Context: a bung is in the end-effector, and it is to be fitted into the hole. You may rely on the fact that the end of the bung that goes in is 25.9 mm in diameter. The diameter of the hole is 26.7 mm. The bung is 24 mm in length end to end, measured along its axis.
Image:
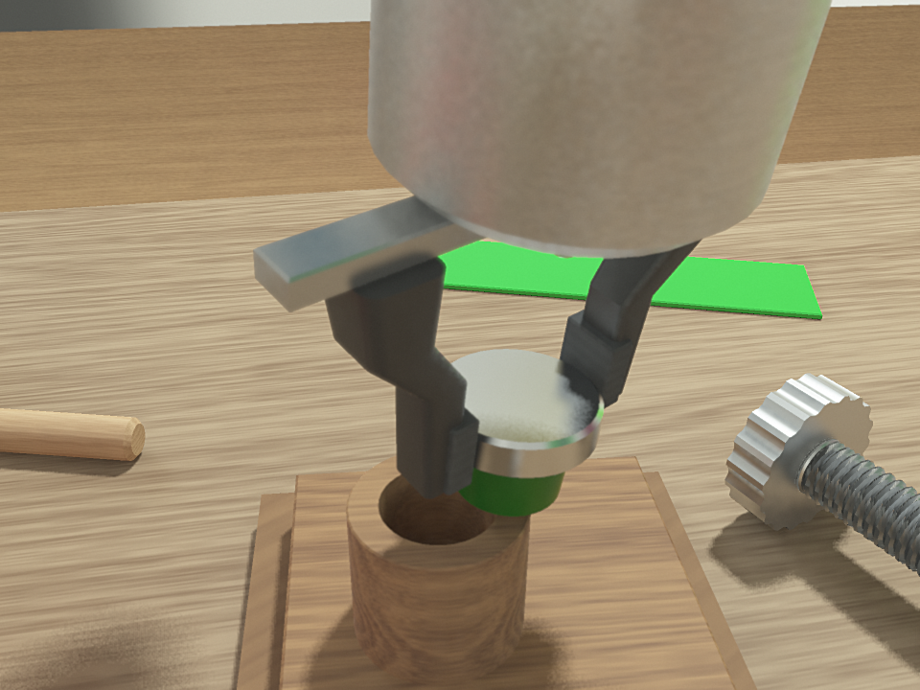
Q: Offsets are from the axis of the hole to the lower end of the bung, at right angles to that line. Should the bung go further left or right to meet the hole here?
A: left
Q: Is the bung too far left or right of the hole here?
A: right
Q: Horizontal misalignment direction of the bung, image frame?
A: right
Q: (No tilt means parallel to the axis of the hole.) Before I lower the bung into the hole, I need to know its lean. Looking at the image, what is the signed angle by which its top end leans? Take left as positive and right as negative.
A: -4°
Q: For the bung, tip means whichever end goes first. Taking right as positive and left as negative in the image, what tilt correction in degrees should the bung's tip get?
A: 4°
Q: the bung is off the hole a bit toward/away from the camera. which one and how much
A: away, 5 mm
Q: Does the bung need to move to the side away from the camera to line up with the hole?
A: No
